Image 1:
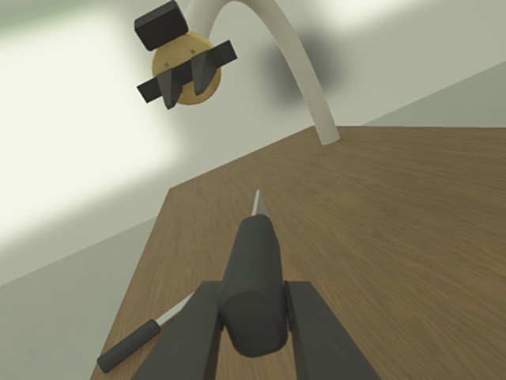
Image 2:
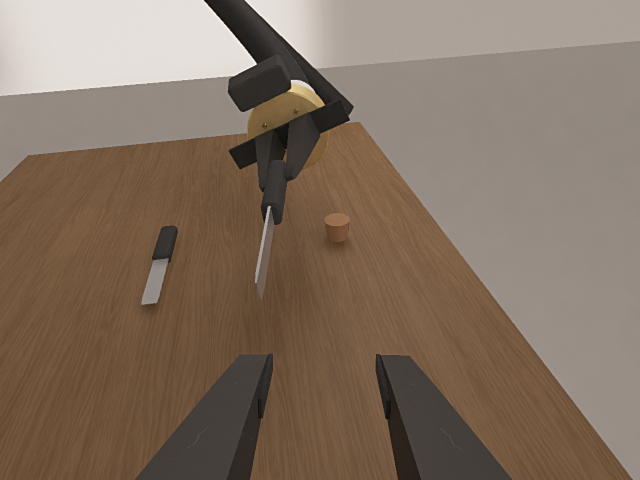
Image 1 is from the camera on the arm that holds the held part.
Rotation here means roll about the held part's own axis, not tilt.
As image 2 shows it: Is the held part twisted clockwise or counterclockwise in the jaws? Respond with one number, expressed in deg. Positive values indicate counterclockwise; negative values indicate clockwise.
-20
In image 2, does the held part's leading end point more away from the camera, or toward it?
toward
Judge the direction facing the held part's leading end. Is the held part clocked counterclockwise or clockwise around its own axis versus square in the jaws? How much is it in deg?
20° clockwise
